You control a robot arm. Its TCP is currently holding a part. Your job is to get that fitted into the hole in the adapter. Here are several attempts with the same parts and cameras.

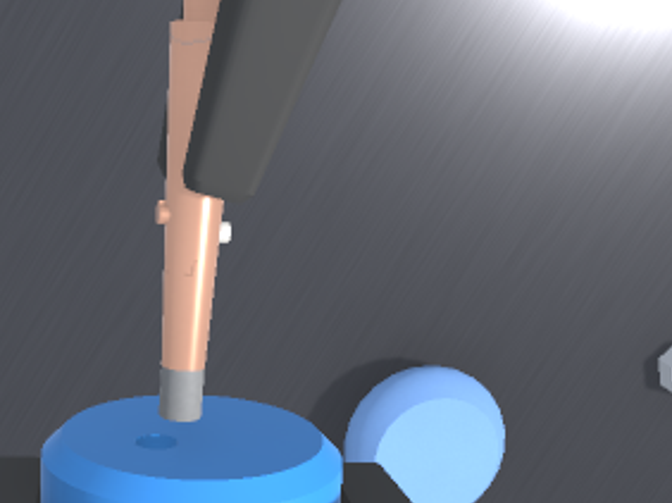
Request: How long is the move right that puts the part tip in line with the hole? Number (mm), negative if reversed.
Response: -2.8

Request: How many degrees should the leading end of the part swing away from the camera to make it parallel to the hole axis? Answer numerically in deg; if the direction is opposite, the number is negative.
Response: 3

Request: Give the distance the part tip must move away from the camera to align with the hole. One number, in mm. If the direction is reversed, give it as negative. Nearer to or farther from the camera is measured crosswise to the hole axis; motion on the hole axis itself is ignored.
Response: -0.7

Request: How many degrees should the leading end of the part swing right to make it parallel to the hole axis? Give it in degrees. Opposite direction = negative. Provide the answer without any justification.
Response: 2

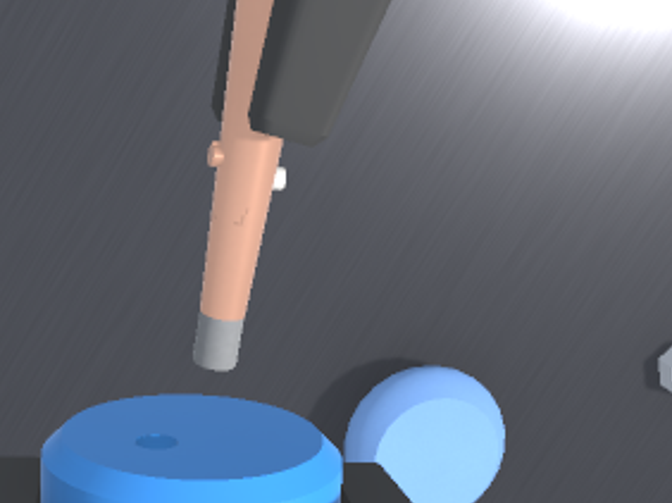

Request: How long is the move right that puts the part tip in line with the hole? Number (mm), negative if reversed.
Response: -6.6

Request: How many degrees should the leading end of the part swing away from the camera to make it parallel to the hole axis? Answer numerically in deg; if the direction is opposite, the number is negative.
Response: -7

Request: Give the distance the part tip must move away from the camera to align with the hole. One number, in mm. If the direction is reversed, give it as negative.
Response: 3.1

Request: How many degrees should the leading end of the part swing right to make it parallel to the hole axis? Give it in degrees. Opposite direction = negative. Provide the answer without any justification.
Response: 7

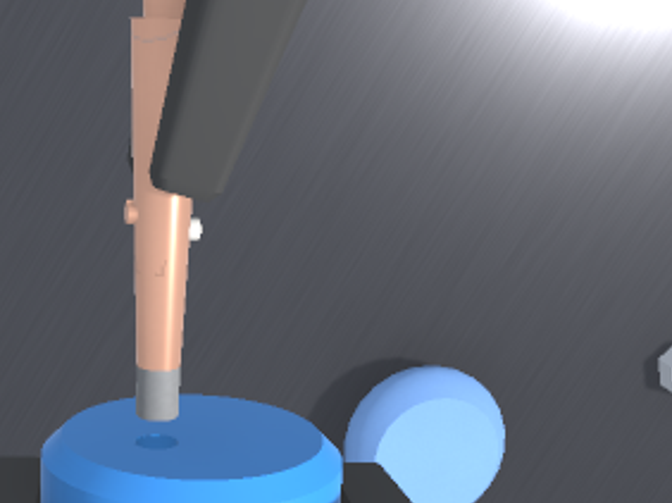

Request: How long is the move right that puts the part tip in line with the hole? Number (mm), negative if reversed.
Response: 0.0

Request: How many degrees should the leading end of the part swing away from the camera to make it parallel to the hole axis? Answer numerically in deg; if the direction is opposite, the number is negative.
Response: 0

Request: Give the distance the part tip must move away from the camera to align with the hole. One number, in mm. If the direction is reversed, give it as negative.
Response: 0.0

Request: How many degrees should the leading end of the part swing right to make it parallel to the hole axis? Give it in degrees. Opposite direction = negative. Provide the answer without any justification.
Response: 0

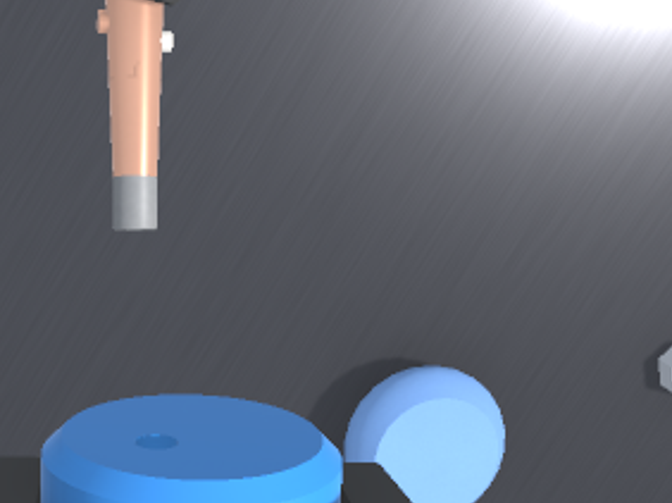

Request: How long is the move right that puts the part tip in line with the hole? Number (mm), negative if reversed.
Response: 3.2

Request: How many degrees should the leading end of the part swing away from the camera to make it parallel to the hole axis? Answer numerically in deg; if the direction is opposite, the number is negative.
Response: 12

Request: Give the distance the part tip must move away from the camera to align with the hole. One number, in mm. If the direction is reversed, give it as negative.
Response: -1.3

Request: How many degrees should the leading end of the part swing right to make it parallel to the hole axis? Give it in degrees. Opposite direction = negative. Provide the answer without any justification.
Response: -2

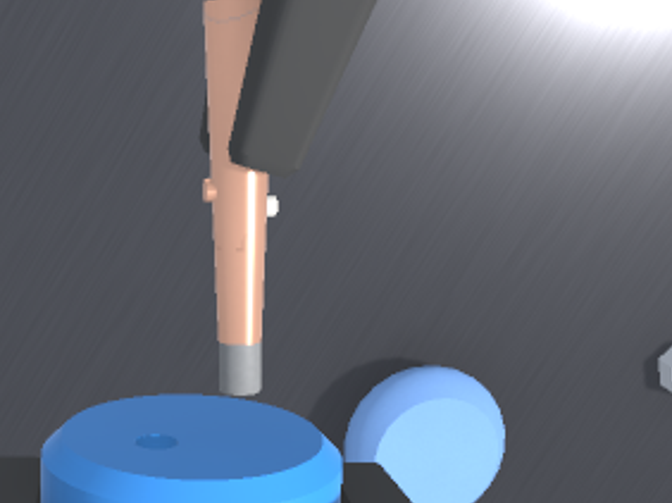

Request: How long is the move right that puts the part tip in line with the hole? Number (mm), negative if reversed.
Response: -10.1

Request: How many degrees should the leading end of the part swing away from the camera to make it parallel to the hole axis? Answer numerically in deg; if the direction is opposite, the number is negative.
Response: 3

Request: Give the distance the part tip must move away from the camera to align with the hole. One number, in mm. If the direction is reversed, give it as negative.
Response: -3.1

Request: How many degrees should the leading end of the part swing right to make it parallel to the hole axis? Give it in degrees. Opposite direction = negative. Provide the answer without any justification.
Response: -2

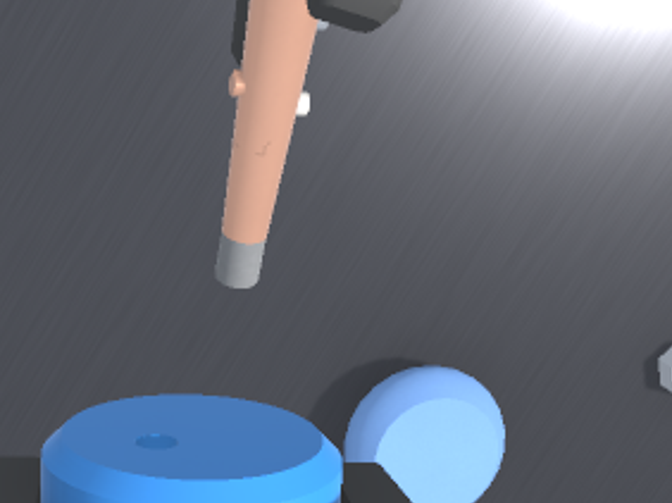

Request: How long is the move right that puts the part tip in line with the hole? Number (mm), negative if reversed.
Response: -9.0

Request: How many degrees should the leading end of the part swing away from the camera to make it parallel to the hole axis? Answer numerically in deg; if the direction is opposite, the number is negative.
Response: -21

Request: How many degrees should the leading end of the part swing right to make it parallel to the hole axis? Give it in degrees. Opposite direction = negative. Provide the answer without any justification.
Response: 6

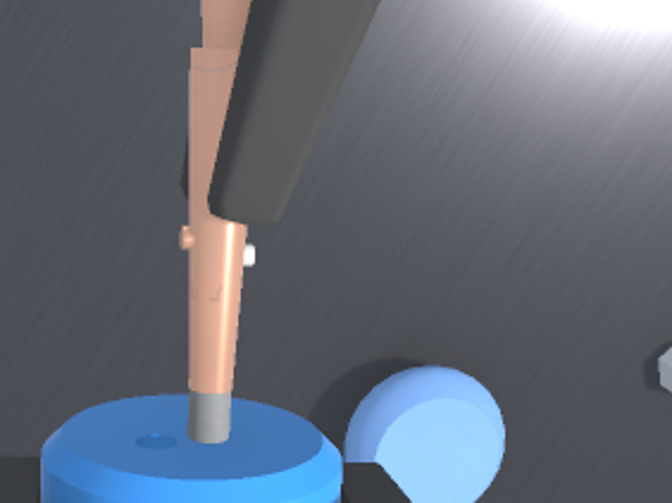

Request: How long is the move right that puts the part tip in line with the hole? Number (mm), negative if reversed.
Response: -6.4

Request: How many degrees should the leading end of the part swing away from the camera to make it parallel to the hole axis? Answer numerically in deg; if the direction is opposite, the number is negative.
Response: 1

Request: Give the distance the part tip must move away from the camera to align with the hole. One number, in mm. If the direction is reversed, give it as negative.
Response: -1.8

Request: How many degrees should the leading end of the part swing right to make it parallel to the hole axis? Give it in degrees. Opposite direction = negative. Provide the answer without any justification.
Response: 1

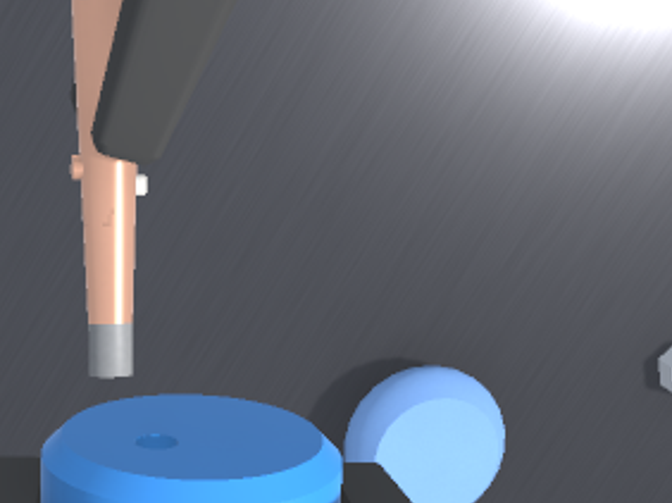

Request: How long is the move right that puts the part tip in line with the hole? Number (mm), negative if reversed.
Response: 5.7

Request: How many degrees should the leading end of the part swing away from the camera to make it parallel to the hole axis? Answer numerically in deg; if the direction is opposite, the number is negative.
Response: 11

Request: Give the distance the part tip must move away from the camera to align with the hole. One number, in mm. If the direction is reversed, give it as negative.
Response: 1.2

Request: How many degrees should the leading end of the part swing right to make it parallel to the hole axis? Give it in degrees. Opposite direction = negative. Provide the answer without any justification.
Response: -2
